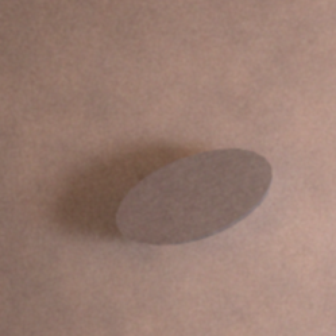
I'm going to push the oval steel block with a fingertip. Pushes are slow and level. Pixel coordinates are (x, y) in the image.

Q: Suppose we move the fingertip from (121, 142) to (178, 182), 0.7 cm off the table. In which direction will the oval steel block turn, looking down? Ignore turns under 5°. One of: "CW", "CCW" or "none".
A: none
